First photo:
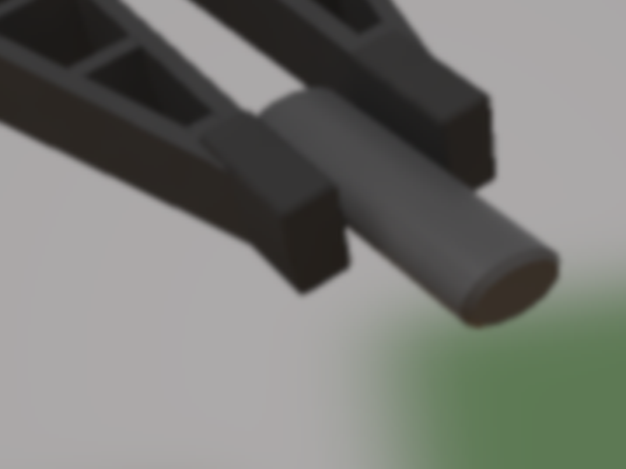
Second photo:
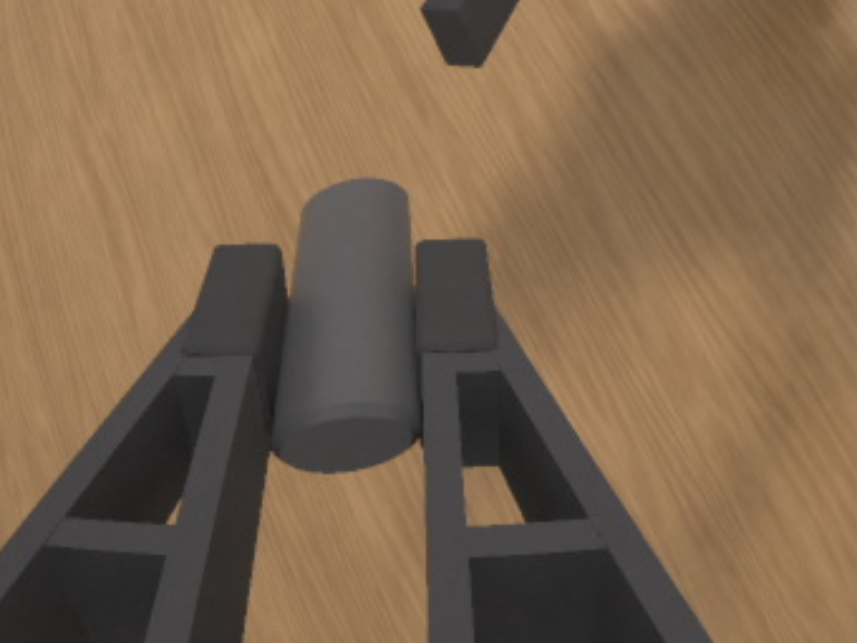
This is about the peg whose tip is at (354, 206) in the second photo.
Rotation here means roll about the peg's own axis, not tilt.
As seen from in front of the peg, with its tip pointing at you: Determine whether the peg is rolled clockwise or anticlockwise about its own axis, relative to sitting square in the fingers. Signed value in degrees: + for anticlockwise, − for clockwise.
-14
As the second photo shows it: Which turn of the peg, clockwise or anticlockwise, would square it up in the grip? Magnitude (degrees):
14 degrees clockwise
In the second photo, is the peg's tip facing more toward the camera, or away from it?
away
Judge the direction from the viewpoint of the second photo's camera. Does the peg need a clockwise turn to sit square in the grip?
yes
